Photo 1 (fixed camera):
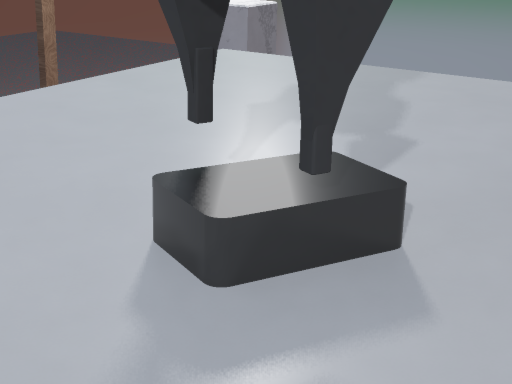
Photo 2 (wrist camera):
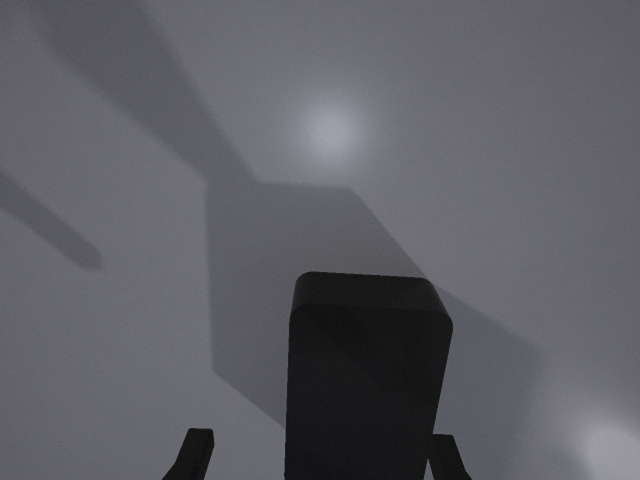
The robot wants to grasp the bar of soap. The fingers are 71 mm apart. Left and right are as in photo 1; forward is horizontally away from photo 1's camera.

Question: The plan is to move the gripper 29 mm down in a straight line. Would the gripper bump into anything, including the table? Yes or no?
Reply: Yes
